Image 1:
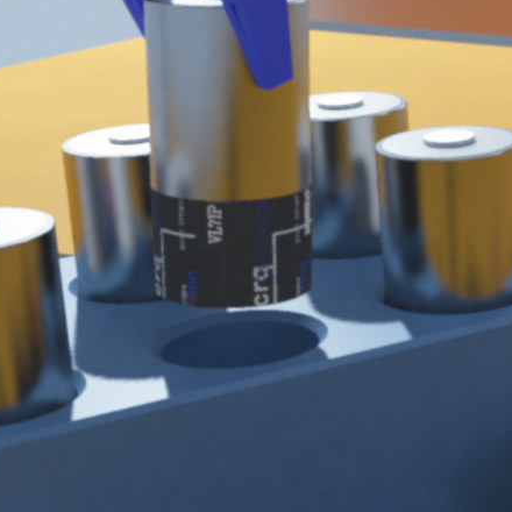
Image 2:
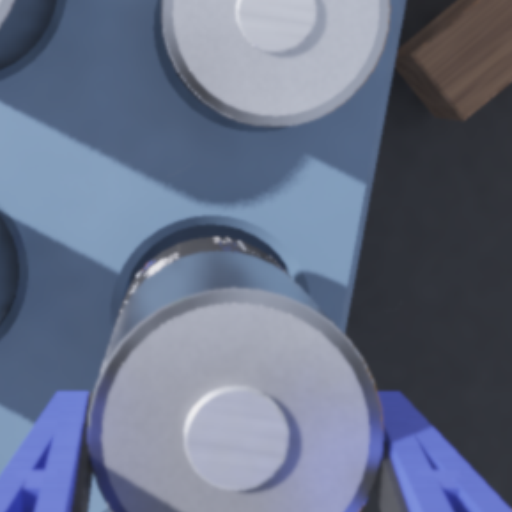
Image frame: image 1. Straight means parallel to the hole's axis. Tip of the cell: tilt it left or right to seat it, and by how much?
Right by 4°
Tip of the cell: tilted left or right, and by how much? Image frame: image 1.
Left by 4°
